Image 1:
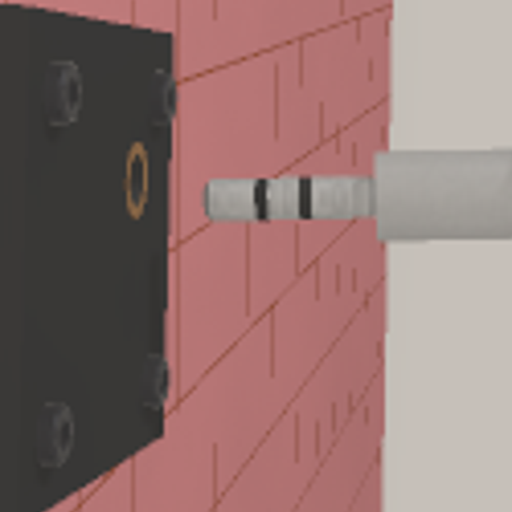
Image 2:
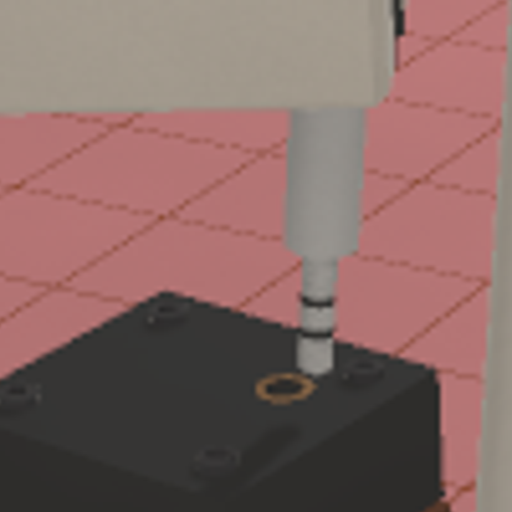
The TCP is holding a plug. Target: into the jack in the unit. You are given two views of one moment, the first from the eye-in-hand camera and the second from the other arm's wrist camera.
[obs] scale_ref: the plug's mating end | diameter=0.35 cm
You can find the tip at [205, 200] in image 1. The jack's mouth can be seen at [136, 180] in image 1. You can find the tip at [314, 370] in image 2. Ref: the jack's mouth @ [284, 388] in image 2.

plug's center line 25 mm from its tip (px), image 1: [510, 193]
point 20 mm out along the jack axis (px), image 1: [389, 191]
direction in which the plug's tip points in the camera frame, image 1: [-1.00, 0.02, -0.08]
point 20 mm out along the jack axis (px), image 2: [271, 209]
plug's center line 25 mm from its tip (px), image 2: [326, 140]
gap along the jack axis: 0.0042 m
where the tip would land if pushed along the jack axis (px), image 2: [316, 407]
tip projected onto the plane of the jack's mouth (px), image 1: [154, 198]
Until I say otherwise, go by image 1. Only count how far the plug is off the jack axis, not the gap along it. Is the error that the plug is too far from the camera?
Yes
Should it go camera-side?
Yes.
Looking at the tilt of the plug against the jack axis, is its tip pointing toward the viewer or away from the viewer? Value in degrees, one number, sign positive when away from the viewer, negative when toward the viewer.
-5
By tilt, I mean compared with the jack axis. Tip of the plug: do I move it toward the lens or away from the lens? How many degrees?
Away from the lens, 5°
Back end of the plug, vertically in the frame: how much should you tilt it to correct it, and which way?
4°, down
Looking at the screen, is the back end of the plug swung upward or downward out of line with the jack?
upward
